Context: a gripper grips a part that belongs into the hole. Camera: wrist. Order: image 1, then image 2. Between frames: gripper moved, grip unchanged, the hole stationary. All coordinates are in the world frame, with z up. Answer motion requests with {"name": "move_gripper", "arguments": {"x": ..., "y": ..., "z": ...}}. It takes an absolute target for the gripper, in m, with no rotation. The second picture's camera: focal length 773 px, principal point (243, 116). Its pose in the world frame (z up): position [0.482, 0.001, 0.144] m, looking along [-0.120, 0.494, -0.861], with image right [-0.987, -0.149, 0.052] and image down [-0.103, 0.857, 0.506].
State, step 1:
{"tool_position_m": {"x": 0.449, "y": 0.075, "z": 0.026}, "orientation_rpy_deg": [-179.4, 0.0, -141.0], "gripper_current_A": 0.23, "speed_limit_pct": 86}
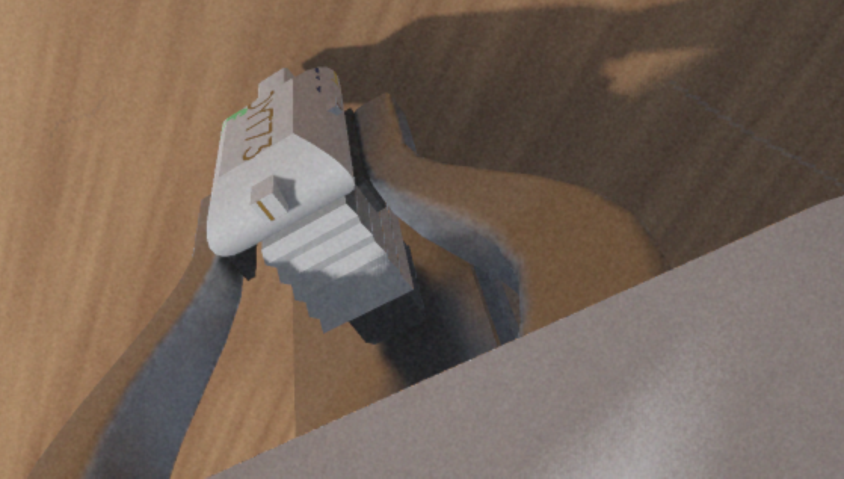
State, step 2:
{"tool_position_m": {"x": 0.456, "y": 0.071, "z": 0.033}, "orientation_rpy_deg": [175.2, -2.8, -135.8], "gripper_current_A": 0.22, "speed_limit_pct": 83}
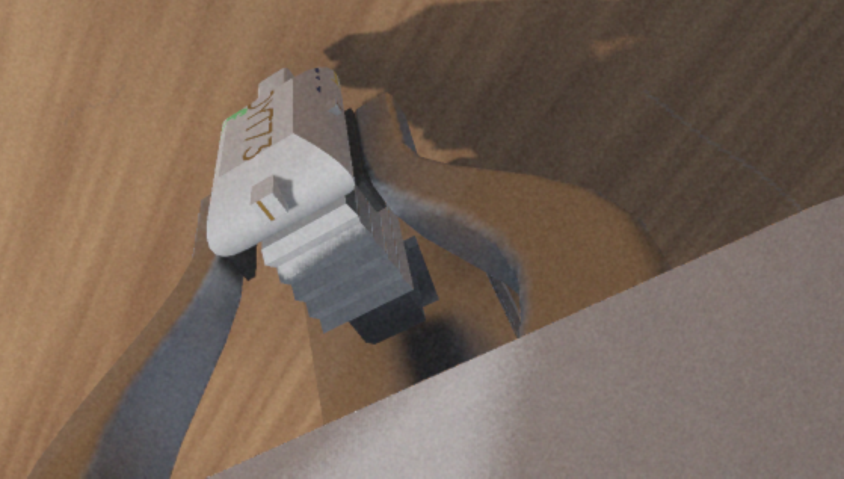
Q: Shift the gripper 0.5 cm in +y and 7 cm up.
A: {"name": "move_gripper", "arguments": {"x": 0.456, "y": 0.076, "z": 0.103}}
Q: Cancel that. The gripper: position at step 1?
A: {"x": 0.449, "y": 0.075, "z": 0.026}
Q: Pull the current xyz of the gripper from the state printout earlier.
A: {"x": 0.456, "y": 0.071, "z": 0.033}
